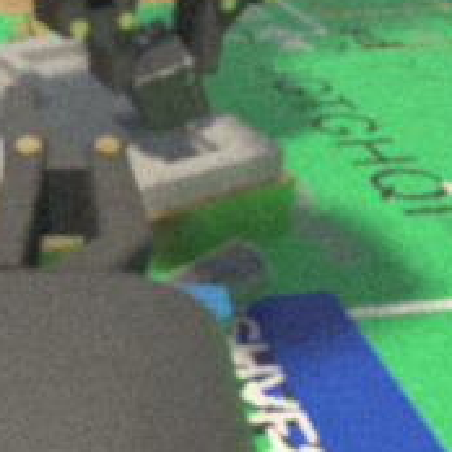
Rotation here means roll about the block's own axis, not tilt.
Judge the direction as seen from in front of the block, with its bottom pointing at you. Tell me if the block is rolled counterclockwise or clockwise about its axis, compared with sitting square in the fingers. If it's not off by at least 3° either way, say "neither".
Counterclockwise
